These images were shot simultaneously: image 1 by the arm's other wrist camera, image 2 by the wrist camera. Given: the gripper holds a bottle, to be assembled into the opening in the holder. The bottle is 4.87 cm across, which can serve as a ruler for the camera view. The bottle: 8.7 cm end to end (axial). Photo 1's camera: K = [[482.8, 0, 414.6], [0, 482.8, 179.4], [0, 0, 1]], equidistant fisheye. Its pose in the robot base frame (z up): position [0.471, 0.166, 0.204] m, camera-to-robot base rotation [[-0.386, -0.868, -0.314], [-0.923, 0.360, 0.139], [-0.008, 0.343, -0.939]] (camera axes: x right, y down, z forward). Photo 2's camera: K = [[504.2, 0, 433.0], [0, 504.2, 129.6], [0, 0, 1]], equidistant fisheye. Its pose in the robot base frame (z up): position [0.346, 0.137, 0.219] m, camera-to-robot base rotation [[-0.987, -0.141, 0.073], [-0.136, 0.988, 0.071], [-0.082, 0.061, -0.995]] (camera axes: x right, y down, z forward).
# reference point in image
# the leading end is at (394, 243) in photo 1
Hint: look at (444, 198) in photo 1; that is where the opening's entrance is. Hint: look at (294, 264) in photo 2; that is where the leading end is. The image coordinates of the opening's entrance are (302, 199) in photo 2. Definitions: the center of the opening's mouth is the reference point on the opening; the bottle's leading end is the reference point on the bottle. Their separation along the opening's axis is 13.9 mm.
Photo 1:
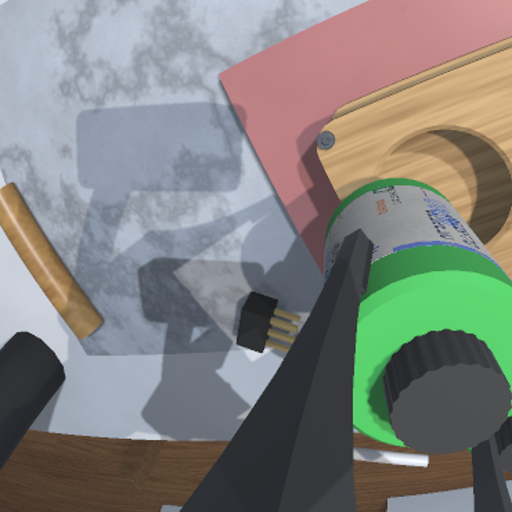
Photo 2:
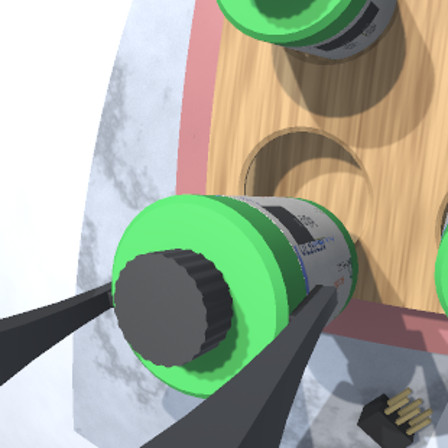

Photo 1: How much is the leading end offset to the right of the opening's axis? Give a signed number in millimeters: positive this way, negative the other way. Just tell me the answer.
-18.2

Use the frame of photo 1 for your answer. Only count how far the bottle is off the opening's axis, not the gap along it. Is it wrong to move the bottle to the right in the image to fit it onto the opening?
No

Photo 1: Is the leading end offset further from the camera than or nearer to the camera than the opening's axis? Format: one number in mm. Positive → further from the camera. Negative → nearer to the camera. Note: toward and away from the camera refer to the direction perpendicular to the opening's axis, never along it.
11.2

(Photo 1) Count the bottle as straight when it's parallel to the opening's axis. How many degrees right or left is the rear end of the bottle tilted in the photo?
10.1° right.

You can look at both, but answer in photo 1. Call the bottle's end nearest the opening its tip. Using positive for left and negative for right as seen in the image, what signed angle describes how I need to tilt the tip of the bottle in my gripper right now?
-10.1°

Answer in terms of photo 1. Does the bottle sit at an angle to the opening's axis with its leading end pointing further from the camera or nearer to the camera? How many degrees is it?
further, 4.9°

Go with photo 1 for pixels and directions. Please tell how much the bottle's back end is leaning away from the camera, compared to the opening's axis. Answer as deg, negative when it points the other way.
-4.9
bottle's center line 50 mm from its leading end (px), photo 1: (419, 316)
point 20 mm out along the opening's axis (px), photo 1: (447, 221)
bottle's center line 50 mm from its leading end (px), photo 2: (234, 285)
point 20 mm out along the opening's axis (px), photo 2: (283, 210)
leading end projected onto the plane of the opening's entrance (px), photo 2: (306, 253)
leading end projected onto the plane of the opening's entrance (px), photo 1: (395, 226)

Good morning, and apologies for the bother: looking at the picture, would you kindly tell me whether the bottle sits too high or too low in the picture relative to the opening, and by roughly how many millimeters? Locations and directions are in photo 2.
Too low, by 21.3 mm

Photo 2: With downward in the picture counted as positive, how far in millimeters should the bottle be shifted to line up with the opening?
-21.3 mm
